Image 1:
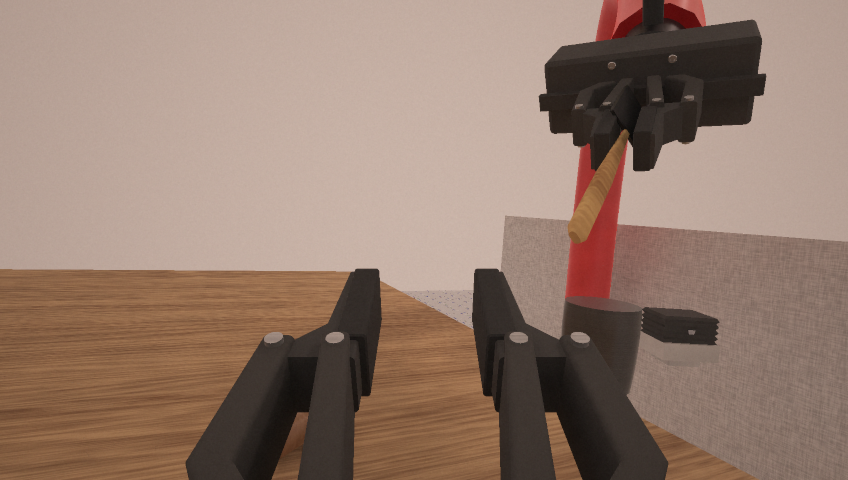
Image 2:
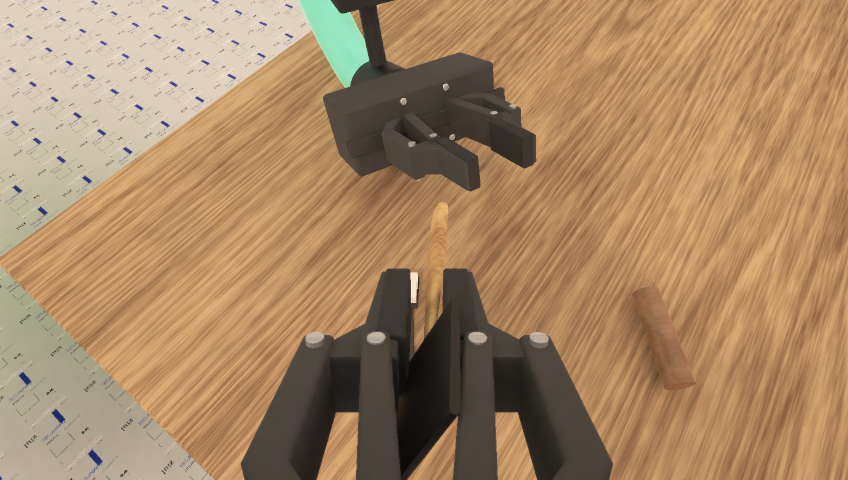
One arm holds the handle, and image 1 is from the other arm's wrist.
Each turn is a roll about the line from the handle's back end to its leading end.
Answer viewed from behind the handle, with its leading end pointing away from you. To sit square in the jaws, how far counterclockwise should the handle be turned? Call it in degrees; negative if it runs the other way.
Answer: 28.1
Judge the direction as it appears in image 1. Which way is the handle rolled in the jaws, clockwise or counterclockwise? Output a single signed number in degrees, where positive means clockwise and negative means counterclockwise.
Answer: -28.1
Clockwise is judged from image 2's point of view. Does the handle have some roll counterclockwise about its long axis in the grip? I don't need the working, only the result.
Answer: no
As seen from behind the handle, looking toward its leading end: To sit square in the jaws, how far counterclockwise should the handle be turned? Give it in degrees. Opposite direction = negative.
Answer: 28.1
